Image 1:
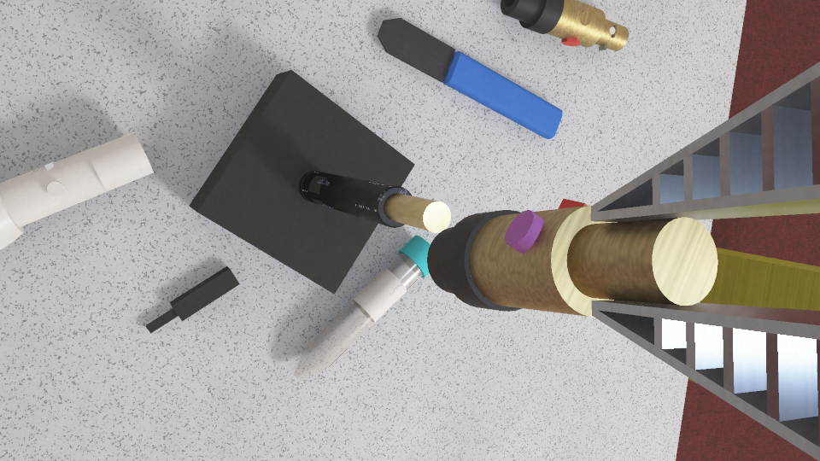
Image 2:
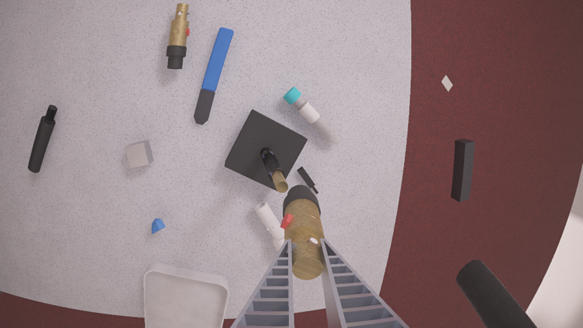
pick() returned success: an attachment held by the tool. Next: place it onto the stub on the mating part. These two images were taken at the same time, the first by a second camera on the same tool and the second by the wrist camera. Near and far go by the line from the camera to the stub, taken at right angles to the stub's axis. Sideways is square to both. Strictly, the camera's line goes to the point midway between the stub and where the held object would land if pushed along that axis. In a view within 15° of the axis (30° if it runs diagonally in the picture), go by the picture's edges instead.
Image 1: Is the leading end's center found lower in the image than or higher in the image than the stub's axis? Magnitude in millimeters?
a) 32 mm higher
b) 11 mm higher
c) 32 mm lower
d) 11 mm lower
d
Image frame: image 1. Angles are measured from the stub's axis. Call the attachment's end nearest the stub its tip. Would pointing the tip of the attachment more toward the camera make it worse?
No
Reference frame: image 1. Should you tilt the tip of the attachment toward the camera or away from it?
toward
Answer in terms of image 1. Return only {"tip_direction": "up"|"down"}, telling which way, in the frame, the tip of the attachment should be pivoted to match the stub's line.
{"tip_direction": "up"}
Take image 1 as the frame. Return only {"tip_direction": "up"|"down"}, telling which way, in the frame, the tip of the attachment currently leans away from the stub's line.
{"tip_direction": "down"}
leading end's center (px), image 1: (456, 260)
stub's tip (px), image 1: (437, 217)
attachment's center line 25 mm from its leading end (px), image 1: (503, 260)
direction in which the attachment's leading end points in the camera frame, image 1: [-0.40, 0.04, 0.91]
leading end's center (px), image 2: (299, 196)
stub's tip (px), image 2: (282, 187)
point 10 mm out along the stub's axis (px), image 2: (284, 191)
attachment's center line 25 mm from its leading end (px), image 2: (301, 212)
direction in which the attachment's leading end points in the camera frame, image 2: [-0.02, -0.32, 0.95]
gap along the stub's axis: 17 mm
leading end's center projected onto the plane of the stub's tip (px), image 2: (295, 188)
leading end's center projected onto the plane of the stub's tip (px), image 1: (429, 250)
